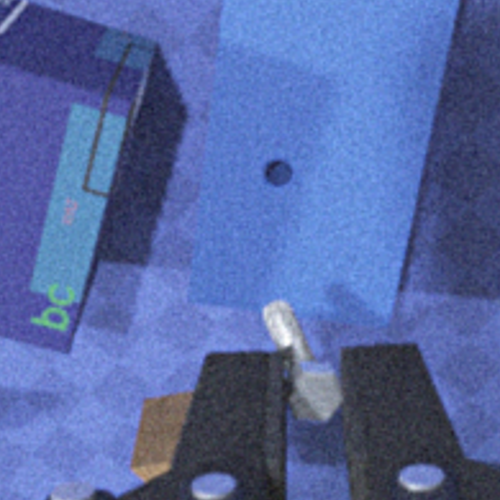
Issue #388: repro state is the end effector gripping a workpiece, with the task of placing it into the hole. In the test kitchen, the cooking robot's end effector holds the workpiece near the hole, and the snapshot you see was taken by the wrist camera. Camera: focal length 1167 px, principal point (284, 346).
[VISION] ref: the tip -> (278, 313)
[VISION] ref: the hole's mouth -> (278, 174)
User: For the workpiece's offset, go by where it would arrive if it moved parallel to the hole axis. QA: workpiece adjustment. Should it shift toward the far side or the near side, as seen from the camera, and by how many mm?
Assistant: Near side, 1.3 mm
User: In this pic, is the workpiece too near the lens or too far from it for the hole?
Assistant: Too far
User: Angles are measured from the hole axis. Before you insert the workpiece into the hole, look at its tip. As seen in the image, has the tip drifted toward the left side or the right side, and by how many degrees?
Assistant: The left side, 11 degrees
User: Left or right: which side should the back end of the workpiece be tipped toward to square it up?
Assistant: Left
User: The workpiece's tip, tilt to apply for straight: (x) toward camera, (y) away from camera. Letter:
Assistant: x
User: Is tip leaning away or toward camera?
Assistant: away
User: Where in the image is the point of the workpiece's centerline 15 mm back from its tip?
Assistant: (296, 355)
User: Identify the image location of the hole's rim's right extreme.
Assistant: (292, 174)
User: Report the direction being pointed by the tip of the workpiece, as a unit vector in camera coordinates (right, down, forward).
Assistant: [-0.19, -0.44, 0.88]
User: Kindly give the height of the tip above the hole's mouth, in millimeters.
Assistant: 60.7
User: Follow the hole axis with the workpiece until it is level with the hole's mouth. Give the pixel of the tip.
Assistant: (278, 180)
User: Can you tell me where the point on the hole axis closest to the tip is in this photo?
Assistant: (277, 306)
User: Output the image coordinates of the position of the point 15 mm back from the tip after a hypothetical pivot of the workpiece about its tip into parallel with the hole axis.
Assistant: (277, 358)
